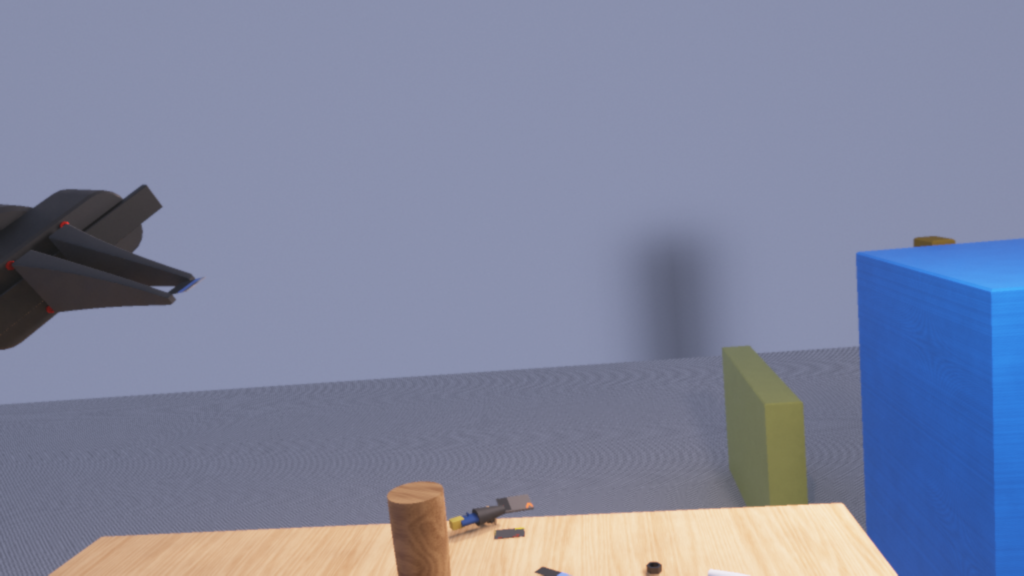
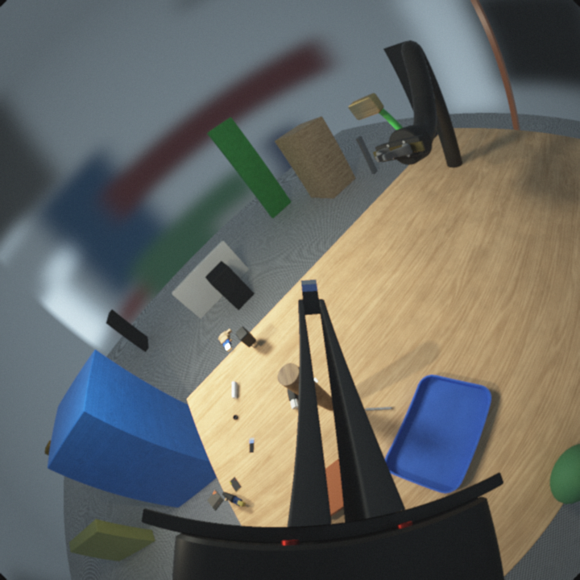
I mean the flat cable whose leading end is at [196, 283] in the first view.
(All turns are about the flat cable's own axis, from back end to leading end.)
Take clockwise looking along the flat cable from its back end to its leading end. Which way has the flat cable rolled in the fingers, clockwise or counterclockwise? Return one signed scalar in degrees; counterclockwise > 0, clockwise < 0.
5

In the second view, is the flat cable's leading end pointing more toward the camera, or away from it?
Away

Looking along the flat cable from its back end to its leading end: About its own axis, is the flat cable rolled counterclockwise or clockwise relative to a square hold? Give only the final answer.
Counterclockwise
